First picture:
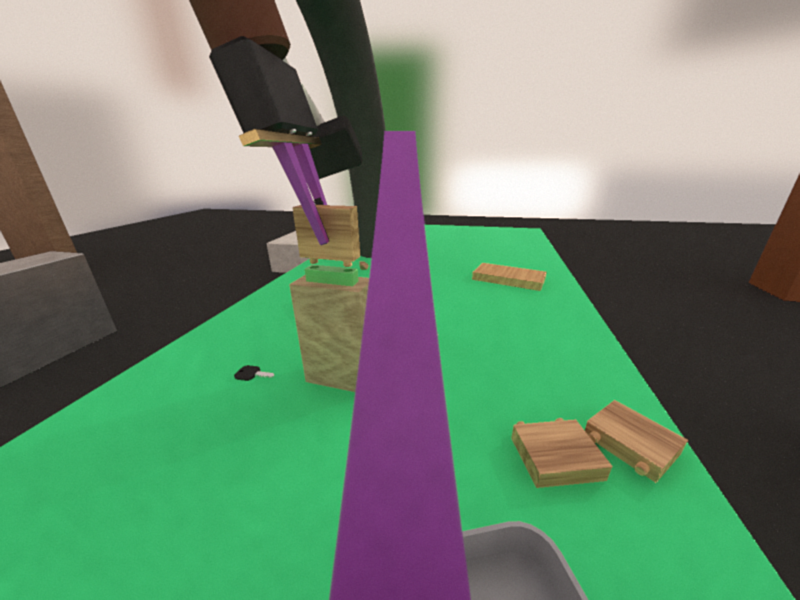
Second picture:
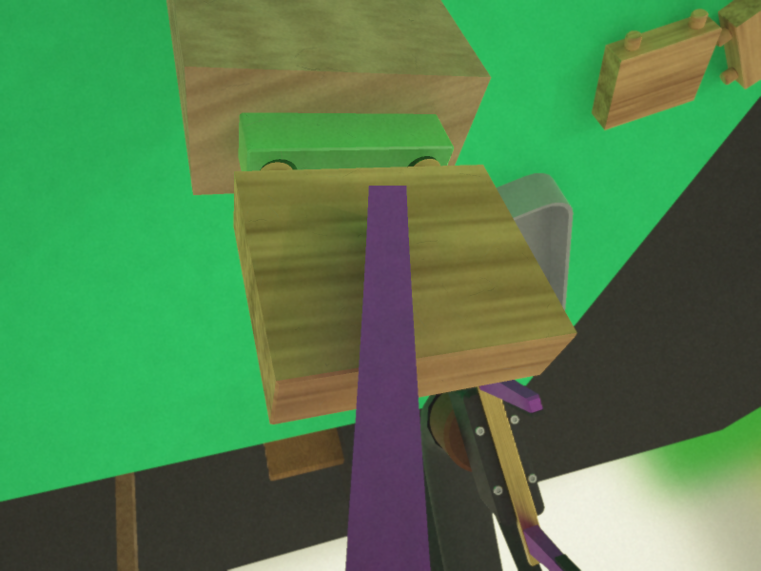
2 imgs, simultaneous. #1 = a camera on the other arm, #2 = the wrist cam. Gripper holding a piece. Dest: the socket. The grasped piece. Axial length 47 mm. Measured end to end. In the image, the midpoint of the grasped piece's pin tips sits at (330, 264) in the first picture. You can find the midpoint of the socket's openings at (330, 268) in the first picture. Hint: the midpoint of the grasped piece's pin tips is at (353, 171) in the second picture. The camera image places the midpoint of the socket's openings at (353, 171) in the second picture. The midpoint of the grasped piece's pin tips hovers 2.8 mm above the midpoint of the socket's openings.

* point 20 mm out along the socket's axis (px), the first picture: (328, 245)
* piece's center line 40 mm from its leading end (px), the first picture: (325, 215)
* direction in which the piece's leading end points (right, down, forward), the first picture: [0.02, 0.91, 0.41]
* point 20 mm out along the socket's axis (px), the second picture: (380, 244)
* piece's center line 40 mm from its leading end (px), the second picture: (415, 340)
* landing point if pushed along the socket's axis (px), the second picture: (349, 162)
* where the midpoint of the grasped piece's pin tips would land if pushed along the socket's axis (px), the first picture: (331, 267)
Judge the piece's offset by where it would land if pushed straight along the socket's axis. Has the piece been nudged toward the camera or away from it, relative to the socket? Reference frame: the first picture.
Away from it
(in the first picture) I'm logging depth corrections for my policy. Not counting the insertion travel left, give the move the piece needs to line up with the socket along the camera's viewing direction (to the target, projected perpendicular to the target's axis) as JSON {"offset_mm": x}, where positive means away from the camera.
{"offset_mm": -2.9}
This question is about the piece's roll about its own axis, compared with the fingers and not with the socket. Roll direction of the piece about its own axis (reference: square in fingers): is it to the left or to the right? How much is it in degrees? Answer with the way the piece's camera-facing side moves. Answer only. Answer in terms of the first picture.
left, 13°
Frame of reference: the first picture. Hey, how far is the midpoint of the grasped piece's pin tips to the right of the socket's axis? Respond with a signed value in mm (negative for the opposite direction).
0.3
